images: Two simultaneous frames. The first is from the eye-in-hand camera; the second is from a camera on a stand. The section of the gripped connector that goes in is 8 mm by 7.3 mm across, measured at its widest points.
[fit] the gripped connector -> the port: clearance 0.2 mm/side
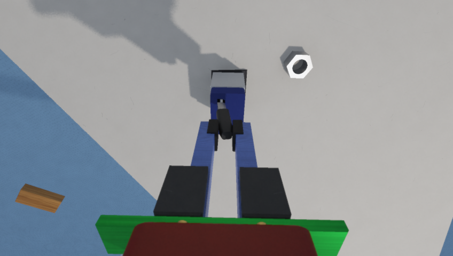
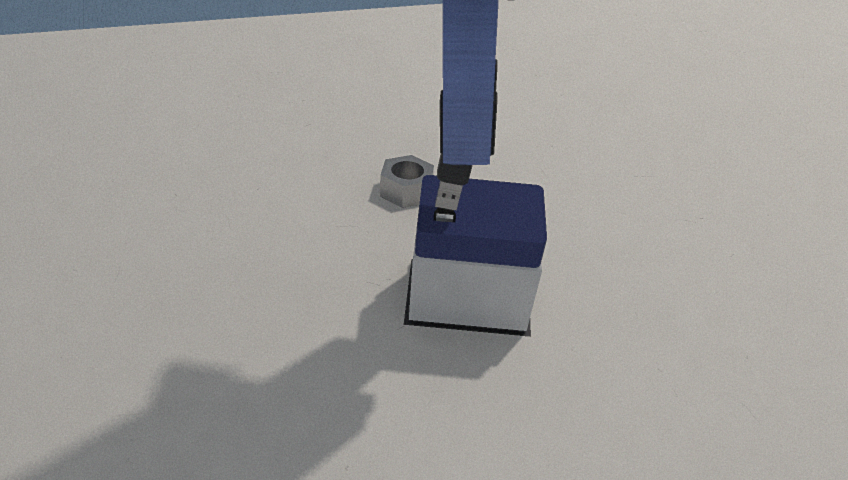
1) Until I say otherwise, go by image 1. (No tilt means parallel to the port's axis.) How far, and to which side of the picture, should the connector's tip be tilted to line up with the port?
8.7° to the right
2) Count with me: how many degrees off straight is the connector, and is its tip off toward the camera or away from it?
5.9 degrees, toward the camera.
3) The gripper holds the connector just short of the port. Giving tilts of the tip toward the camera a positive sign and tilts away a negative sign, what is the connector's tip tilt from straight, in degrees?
+5.9°
